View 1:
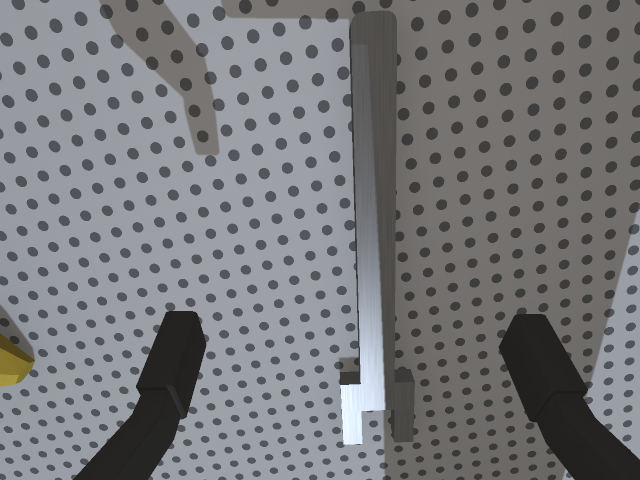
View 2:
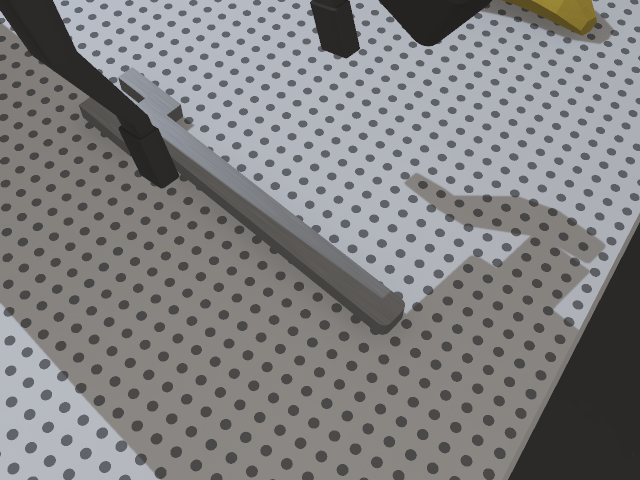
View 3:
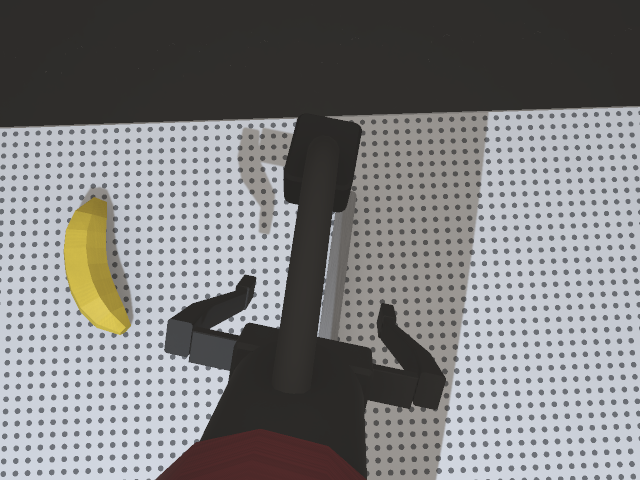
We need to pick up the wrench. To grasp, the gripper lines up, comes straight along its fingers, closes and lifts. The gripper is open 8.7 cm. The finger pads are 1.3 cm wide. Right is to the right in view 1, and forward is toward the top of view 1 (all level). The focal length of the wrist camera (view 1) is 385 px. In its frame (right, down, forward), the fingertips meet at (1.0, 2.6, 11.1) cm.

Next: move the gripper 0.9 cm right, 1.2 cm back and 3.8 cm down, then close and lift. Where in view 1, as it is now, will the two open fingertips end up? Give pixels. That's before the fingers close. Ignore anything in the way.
(257, 302) and (481, 304)

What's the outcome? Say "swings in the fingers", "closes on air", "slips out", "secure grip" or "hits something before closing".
closes on air

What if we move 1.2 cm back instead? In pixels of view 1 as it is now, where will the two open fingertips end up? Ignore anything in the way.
(206, 362) and (499, 365)

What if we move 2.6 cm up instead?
(168, 392) and (558, 395)

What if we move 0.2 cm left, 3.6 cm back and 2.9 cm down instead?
(228, 369) and (452, 371)

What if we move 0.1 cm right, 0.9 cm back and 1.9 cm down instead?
(223, 320) and (477, 322)

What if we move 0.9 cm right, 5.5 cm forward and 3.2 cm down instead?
(243, 123) and (515, 125)

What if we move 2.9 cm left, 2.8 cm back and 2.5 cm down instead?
(151, 357) and (383, 359)
